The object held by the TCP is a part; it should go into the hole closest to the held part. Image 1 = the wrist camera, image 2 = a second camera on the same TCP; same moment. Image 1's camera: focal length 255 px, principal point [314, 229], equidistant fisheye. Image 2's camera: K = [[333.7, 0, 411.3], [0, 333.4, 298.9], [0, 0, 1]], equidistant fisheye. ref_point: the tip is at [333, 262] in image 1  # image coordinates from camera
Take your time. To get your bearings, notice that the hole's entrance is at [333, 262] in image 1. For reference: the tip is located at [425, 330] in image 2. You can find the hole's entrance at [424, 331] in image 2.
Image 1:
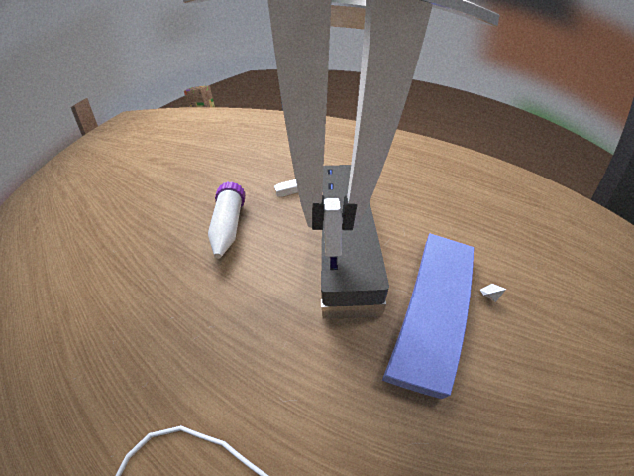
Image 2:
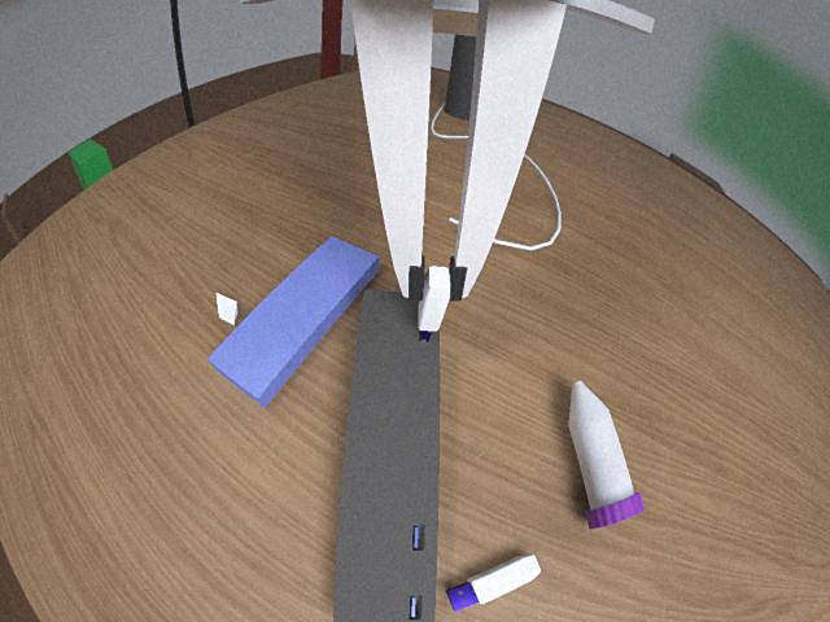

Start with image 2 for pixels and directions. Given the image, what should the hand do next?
Twist the part 2.1 degrees clockwise, as seen from its tail end. Then push it straight in.
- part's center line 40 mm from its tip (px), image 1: [332, 213]
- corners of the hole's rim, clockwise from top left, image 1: [329, 256], [337, 256], [337, 269], [329, 270]
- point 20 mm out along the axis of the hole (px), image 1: [333, 241]
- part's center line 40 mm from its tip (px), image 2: [437, 286]
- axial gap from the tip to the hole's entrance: 1 mm
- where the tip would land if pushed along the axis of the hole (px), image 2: [424, 331]
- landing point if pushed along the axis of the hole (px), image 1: [333, 263]
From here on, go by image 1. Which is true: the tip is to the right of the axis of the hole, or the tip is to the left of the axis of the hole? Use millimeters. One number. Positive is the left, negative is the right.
0
